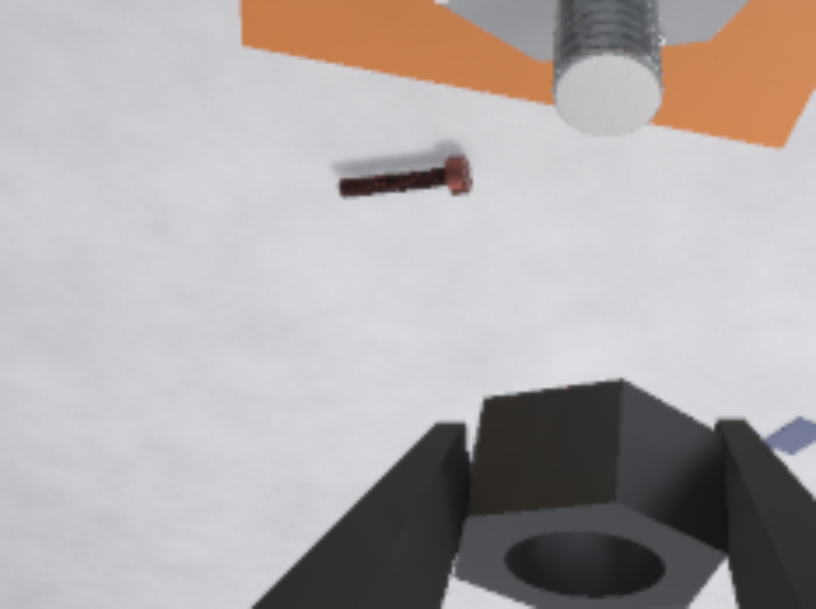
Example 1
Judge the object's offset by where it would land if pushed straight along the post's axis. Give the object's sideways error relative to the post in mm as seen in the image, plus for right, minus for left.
-3.1 mm
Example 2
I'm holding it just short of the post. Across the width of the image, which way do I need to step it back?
To the right.
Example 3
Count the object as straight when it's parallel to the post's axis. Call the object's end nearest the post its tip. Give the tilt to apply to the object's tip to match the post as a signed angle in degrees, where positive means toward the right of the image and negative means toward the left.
-3.5°
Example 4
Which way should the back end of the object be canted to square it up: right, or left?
It should be canted right.
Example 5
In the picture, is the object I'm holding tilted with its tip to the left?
No
